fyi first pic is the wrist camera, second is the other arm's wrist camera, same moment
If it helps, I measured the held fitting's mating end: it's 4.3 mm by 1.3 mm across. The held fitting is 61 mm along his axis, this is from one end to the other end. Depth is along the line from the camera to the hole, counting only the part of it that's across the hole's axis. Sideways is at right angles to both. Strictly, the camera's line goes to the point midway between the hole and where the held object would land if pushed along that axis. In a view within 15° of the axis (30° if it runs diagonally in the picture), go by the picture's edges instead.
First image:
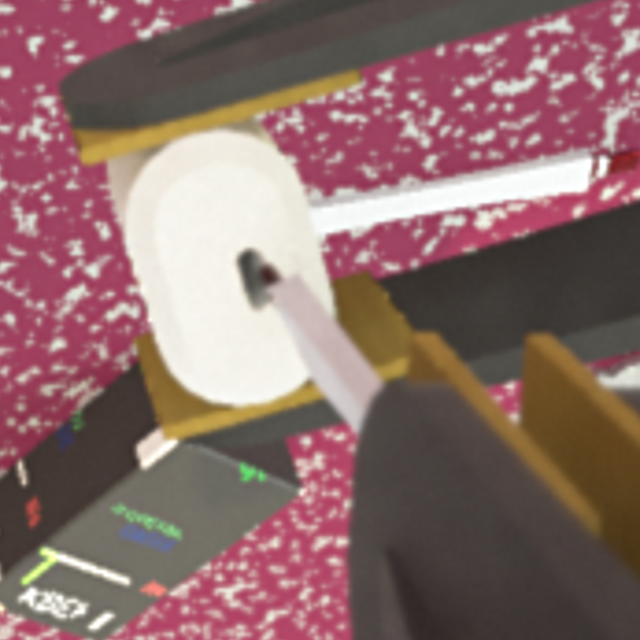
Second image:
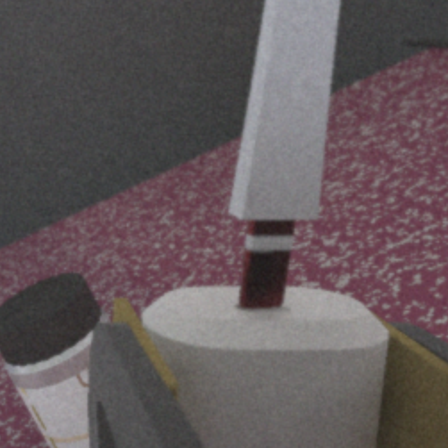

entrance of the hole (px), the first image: (255, 279)
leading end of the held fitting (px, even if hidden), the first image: (274, 286)
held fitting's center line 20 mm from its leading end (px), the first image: (350, 383)
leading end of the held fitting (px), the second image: (260, 306)
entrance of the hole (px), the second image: (263, 307)
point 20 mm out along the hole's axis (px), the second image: (281, 89)
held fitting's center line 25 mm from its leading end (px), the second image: (299, 24)
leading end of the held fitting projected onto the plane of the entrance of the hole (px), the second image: (259, 311)
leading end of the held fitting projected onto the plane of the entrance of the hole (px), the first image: (272, 284)
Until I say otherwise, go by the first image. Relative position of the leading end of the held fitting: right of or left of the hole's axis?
right
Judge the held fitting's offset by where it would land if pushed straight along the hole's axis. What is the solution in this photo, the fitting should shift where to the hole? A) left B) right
A
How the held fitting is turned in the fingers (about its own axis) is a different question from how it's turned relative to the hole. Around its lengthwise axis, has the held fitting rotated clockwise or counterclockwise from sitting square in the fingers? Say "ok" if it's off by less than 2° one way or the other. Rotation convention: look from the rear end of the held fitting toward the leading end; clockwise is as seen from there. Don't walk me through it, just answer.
counterclockwise
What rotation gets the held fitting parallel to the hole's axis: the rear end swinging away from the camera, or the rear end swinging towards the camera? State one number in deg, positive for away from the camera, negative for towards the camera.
1
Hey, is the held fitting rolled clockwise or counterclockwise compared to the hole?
counterclockwise
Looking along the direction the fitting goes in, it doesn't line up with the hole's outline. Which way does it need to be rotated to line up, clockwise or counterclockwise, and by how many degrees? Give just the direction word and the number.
clockwise 9
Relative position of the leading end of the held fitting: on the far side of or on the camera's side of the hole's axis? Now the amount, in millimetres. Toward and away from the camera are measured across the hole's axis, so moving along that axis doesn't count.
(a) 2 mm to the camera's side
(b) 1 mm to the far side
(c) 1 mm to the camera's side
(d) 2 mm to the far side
b
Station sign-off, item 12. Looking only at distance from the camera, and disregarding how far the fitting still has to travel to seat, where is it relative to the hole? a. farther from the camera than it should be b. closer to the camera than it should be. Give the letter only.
a
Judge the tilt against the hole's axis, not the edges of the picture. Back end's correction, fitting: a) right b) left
b
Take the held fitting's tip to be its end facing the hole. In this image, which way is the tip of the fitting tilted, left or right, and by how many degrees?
Left, 3 degrees
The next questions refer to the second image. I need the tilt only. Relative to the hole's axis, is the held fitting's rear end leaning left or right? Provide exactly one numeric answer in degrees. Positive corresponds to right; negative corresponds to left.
3
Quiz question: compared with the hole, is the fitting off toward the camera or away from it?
Toward it
